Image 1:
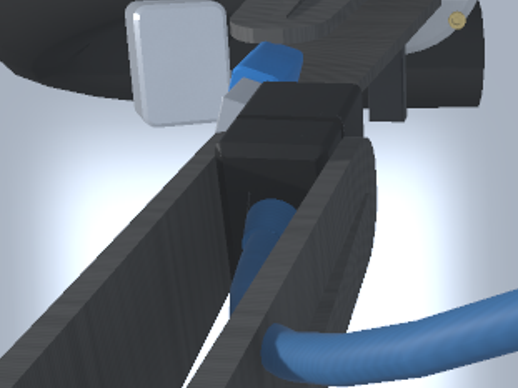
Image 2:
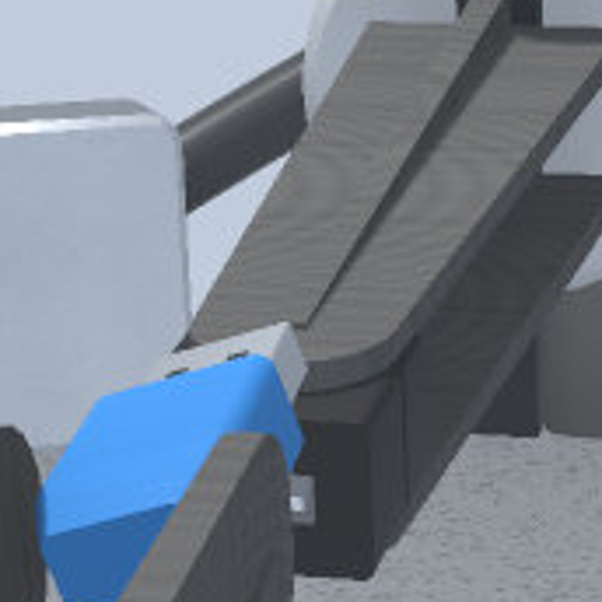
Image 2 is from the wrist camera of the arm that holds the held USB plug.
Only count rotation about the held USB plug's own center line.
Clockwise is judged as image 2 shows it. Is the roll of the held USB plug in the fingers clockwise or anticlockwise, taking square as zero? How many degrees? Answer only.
17.4° anticlockwise
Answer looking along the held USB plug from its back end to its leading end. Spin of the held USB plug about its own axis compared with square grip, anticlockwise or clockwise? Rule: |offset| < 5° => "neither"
anticlockwise
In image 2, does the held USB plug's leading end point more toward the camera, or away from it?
away
